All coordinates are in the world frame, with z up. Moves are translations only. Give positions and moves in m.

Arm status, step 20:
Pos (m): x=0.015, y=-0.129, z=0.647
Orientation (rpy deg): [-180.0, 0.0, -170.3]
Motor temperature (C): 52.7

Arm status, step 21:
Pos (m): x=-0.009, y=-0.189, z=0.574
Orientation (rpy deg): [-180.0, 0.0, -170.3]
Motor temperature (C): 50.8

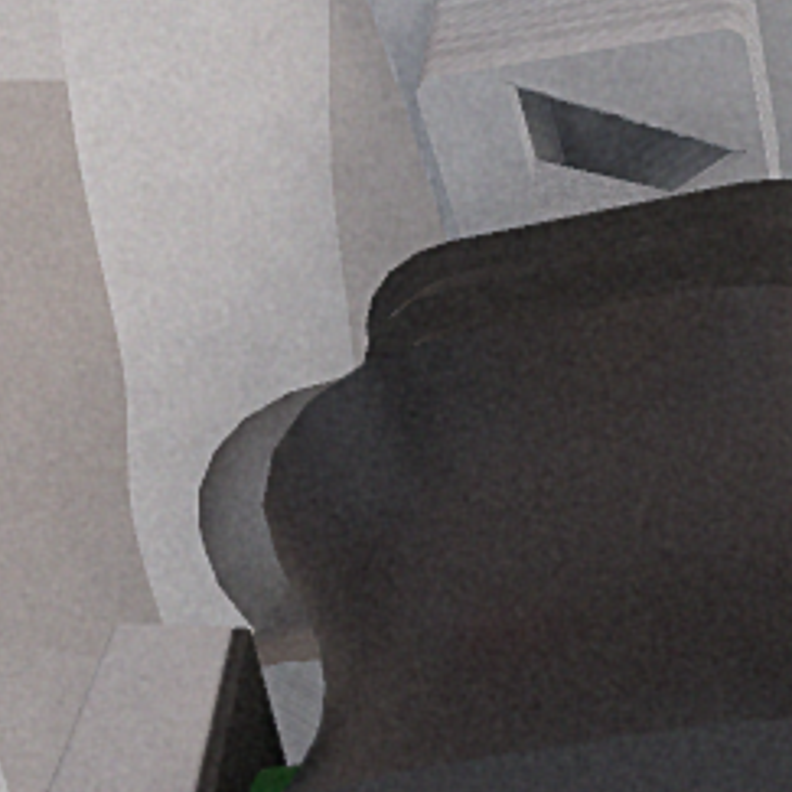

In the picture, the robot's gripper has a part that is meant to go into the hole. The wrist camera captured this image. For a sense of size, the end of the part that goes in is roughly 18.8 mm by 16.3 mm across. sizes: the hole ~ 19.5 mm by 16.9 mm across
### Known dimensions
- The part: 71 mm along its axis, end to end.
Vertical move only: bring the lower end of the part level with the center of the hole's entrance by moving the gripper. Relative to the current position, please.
x=0.000, y=0.000, z=-0.009
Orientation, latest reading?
[-180.0, 0.0, -170.3]
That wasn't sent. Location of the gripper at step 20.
x=0.015, y=-0.129, z=0.647
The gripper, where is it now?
x=-0.009, y=-0.189, z=0.574
